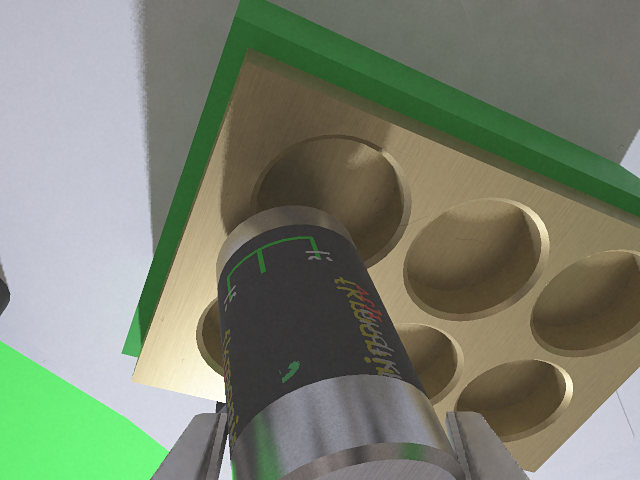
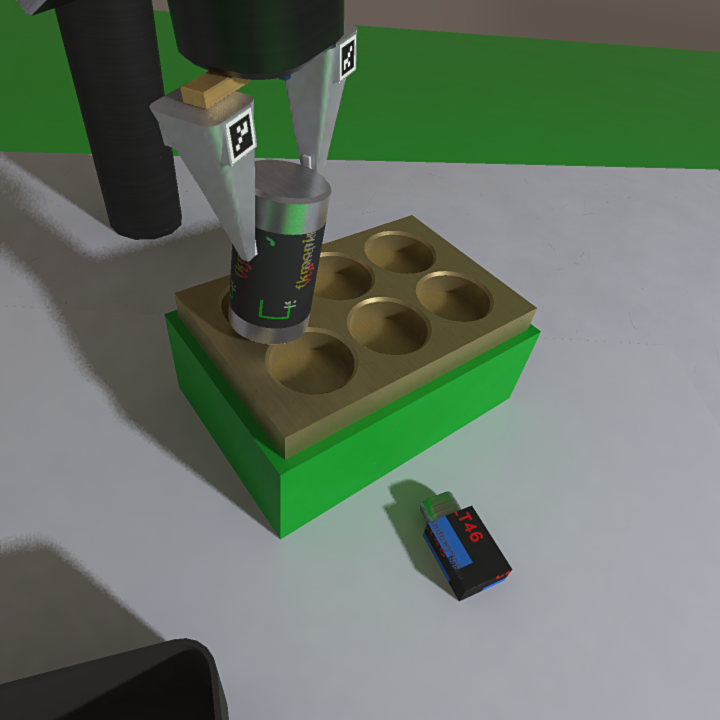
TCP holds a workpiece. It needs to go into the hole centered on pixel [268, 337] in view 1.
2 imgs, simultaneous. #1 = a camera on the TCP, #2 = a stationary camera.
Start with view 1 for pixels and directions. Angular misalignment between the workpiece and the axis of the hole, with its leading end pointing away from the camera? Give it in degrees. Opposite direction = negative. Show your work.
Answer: If it were straight, the workpiece would be seen about 34° from end-on
It's seen about 37° from end-on
Its rear end leans 37 - 34 = 3° further from the camera, so its leading end points nearer to the camera
So: -3
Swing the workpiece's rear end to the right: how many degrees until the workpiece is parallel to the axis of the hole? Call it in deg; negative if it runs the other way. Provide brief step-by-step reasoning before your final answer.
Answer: Leading end at x=286, y=263
50 mm back along its center line: x=317, y=376
If it were straight, that would be at x=293, y=374
The difference has a component of 24.4 px to the right
At about 3.94 px/mm, that's 24.4 / 3.94 = 6.2 mm
Its rear end leans asin(6.2 / 50) = 7° that way, so its leading end points to the left
So: -7
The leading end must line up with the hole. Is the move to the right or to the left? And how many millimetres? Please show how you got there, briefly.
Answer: Leading end at x=286, y=263, hole at x=268, y=337
Gap along the axis ≈ 4.0 mm
Pushed straight in, it lands at x=286, y=256
Its miss has a component of 20.3 px to the right
Scale that way ≈ 2.8 px/mm
Offset = 20.3 / 2.8 = 7.3 mm
So: Left, 7.3 mm
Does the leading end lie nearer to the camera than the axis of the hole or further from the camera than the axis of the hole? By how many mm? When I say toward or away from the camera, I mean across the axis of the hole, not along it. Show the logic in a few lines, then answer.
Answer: View 1: leading end at x=286, y=263, hole at x=268, y=337
View 2: leading end at x=268, y=321, hole at x=312, y=358
Let g be the gap along the axis, d the offset away from view 1's camera, and s the offset to the right in view 1
s ≈ 7.3 mm
In view 1 it looks -24.3 mm out along the axis: 0.67 g + 0.74 d - 0.02 s = -24.3
In view 2 it looks 20.7 mm out along the axis: 0.69 g - 0.37 d + 0.62 s = 20.7
Solving: g = 4.0 mm, d = -36.3 mm
So: Nearer, 36.3 mm
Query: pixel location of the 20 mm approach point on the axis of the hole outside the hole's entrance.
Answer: x=268, y=377
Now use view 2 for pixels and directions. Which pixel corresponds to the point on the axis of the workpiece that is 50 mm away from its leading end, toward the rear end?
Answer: x=277, y=247
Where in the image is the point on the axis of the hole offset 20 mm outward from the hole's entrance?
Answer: x=313, y=333
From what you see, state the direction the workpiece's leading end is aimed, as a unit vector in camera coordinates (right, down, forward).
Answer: [-0.20, 0.74, 0.64]
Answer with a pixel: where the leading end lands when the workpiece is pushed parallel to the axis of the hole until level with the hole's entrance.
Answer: x=268, y=326
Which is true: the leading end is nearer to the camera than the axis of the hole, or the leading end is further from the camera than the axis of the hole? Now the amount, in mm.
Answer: Further, 26.4 mm
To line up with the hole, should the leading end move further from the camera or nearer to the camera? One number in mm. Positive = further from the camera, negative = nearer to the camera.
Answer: -26.4
